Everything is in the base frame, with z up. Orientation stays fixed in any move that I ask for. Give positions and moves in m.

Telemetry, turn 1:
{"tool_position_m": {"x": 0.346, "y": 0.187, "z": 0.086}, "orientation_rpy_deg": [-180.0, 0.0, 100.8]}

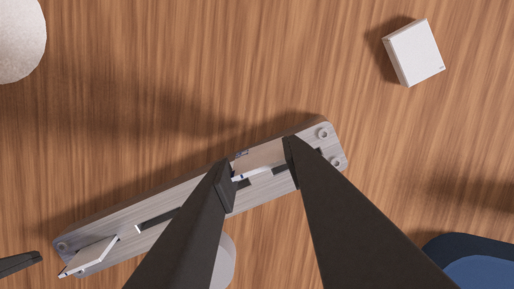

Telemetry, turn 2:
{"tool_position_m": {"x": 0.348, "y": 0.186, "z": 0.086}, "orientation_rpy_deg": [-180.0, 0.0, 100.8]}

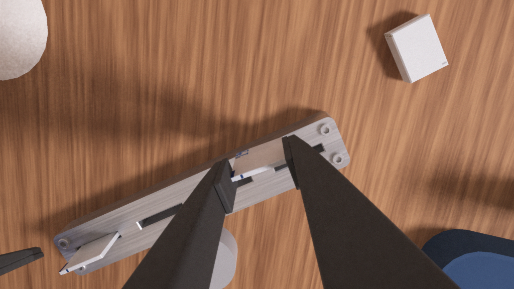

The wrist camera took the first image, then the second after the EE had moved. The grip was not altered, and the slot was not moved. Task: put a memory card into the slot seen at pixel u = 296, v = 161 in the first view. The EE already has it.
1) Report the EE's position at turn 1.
{"x": 0.346, "y": 0.187, "z": 0.086}
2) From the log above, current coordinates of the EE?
{"x": 0.348, "y": 0.186, "z": 0.086}
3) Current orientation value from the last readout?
[-180.0, 0.0, 100.8]
